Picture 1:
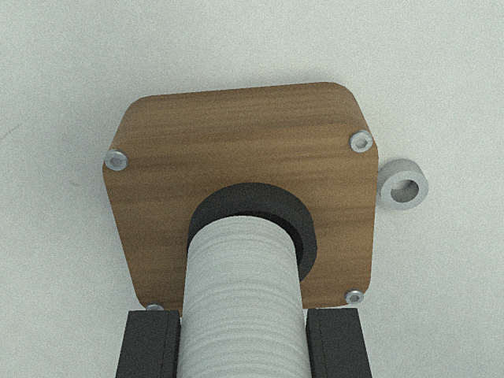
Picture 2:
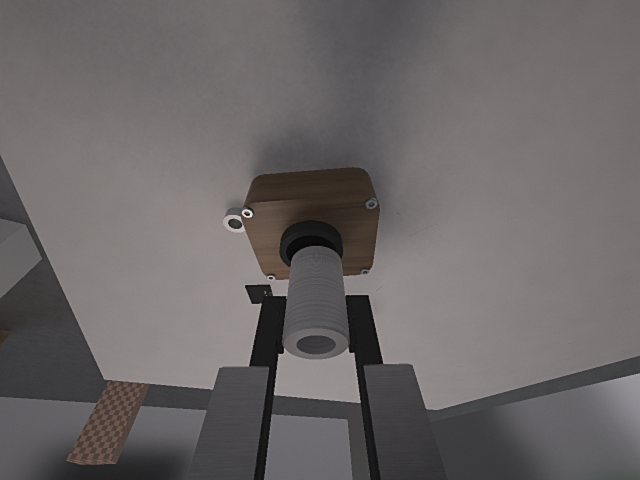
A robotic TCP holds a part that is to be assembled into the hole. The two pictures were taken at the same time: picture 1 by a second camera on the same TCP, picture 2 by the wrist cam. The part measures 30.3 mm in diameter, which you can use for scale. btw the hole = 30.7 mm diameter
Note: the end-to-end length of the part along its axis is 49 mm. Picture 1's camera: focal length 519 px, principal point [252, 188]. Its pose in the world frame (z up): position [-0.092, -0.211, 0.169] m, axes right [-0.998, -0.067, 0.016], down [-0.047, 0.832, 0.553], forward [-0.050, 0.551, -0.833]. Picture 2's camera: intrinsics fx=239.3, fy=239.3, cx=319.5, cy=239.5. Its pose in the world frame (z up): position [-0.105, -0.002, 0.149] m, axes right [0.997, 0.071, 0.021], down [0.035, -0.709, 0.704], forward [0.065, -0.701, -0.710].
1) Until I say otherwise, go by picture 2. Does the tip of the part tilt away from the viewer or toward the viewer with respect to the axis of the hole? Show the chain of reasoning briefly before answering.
If it were straight, the part would be seen about 51° from end-on
It's seen about 46° from end-on
Its rear end leans 51 - 46 = 5° toward the viewer, so its tip points away from the viewer
So: away
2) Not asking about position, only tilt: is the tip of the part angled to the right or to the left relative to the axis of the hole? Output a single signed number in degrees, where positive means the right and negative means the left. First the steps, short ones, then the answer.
Tip at [316, 264]
30 mm back along its center line: [316, 307]
If it were straight, that would be at [317, 310]
The difference has a component of 0.8 px to the left
At about 1.97 px/mm, that's 0.8 / 1.97 = 0.4 mm
Its rear end leans asin(0.4 / 30) = 1° that way, so its tip points to the right
So: 1
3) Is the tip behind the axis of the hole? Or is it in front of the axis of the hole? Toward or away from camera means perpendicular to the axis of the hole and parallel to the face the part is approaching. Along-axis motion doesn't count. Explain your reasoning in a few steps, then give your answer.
Picture 2: tip at [316, 264], hole at [311, 253]
Picture 1: tip at [241, 255], hole at [251, 252]
Let g be the gap along the axis, d the offset away from picture 2's camera, and s the offset to the right in picture 2
s ≈ 3.0 mm
In picture 2 it looks 6.7 mm out along the axis: 0.74 g + 0.67 d - 0.01 s = 6.7
In picture 1 it looks 0.9 mm out along the axis: 0.65 g - 0.76 d - 0.02 s = 0.9
Solving: g = 5.8 mm, d = 3.7 mm
So: behind
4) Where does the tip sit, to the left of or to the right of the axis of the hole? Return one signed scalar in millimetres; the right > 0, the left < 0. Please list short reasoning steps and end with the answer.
Tip at [316, 264], hole at [311, 253]
Gap along the axis ≈ 5.8 mm
Pushed straight in, it lands at [316, 257]
Its miss has a component of 4.9 px to the right
Scale that way ≈ 1.63 px/mm
Offset = 4.9 / 1.63 = 3.0 mm
So: 3.0
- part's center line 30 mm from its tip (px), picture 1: [243, 346]
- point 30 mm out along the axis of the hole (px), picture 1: [253, 331]
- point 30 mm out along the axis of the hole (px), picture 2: [311, 296]
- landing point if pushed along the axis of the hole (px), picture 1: [241, 242]
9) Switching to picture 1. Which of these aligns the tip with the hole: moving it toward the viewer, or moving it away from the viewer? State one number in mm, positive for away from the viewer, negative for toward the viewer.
3.7
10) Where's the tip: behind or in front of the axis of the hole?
in front
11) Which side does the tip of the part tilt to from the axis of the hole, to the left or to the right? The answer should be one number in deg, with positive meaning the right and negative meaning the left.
-1
